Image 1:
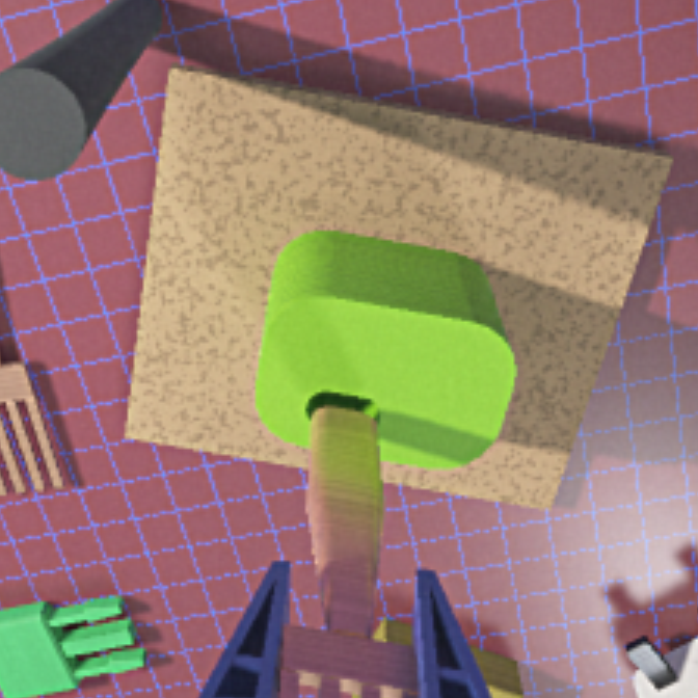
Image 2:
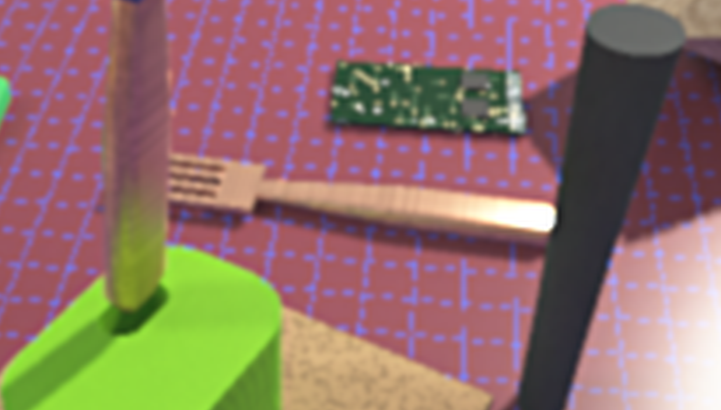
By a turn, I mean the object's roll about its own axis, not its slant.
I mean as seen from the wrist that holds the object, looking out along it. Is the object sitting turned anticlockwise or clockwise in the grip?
clockwise
